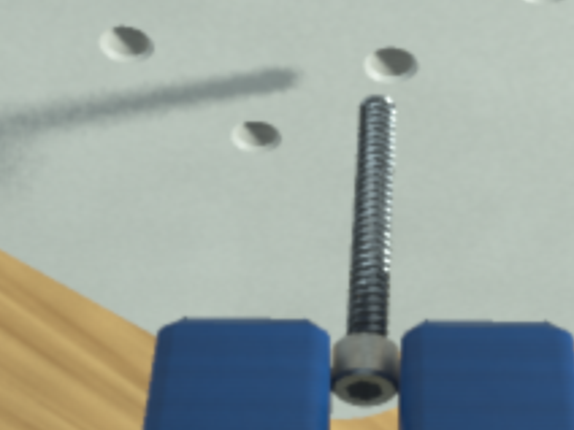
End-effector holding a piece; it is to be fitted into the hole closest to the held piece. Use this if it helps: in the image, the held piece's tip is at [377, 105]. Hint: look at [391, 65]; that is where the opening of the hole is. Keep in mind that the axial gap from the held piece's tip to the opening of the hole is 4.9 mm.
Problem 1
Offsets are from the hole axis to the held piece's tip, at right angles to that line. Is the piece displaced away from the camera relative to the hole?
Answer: No
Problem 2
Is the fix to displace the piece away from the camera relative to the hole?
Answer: Yes
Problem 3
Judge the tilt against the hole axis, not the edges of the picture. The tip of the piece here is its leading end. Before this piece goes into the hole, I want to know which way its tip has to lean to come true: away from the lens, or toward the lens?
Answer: Toward the lens
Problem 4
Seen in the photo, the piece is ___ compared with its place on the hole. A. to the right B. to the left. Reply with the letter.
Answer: B
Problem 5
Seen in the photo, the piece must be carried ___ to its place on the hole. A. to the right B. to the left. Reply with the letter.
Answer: A
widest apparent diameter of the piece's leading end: 36 px
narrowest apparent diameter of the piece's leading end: 24 px
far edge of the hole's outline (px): [390, 80]
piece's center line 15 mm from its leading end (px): [370, 257]
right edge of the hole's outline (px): [412, 66]
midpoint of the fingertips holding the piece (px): [365, 347]
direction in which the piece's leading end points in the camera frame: [0.04, -0.70, 0.71]
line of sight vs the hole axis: 48°
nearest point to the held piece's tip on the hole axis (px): [390, 111]
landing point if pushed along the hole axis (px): [379, 59]
